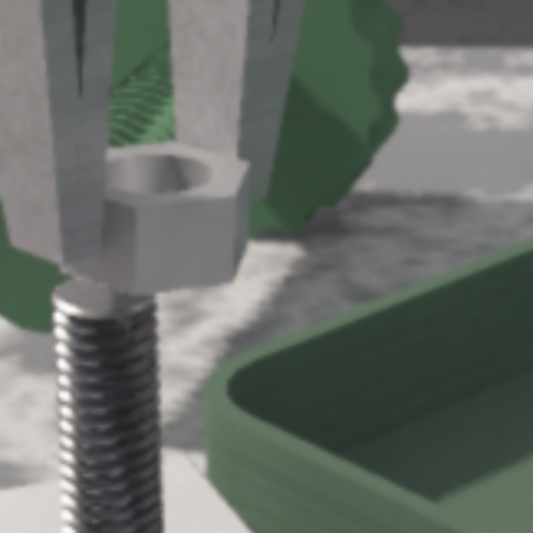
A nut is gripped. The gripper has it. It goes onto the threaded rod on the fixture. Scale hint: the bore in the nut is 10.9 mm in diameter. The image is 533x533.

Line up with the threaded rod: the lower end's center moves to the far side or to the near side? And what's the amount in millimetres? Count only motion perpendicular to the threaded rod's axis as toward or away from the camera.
Far side, 0.4 mm
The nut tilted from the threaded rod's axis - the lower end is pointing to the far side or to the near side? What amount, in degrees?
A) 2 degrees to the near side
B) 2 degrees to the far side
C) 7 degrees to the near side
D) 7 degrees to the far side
A
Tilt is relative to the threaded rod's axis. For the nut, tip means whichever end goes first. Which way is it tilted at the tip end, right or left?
left
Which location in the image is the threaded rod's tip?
x=104, y=291
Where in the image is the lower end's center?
x=154, y=260
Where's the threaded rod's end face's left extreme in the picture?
x=52, y=293
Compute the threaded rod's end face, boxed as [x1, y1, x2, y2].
[53, 271, 156, 313]
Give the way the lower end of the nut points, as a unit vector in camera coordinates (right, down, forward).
[0.00, 0.95, 0.32]
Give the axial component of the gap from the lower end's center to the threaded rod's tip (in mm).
3.1 mm
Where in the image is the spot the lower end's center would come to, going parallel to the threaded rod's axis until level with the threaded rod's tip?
x=155, y=291
